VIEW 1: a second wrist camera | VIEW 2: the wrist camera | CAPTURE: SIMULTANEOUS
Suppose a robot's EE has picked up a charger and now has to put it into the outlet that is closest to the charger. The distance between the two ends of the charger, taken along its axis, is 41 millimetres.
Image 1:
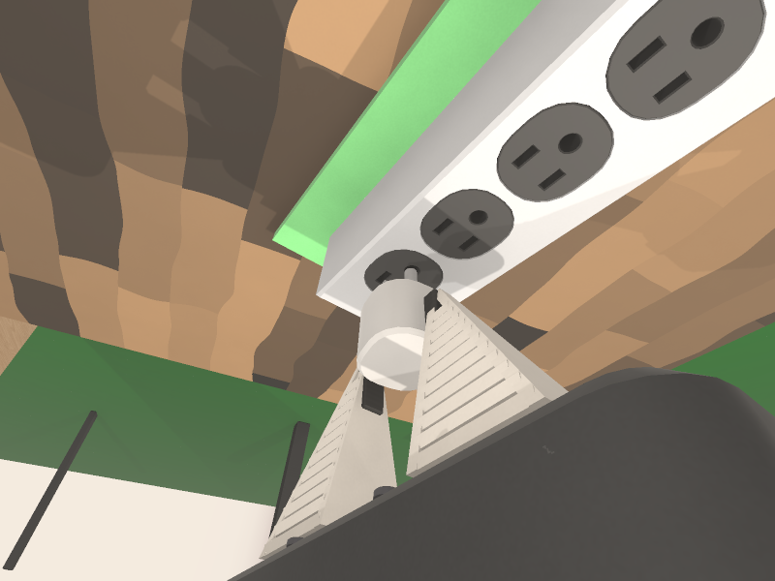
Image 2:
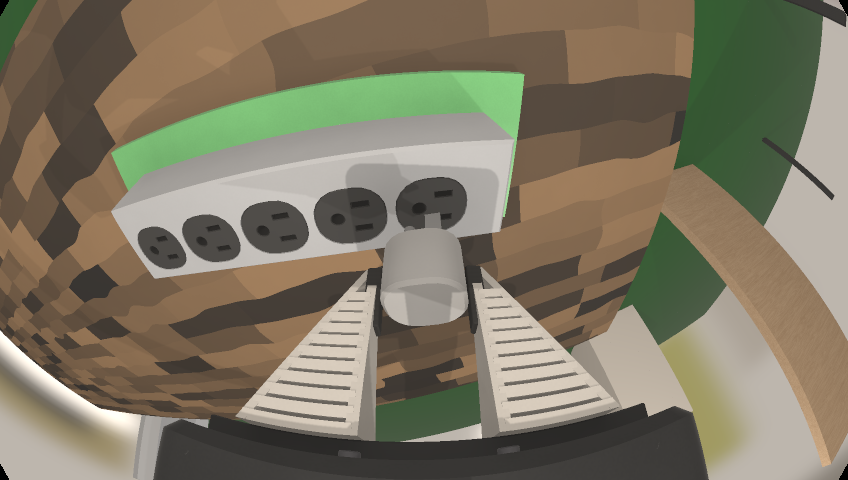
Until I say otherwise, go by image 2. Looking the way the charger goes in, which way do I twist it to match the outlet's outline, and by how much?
Clockwise, 9°
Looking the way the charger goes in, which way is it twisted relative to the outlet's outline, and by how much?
Counterclockwise, 9°
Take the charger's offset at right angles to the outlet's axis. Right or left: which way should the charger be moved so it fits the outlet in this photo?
right
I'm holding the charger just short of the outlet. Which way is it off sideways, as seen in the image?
Left.
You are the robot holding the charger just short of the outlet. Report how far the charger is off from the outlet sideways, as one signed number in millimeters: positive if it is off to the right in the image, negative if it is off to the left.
-6 mm
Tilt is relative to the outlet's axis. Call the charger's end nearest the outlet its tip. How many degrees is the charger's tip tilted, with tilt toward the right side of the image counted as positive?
10°
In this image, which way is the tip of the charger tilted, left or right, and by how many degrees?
Right, 10 degrees
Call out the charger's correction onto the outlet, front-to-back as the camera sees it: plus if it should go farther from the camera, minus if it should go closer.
-3 mm
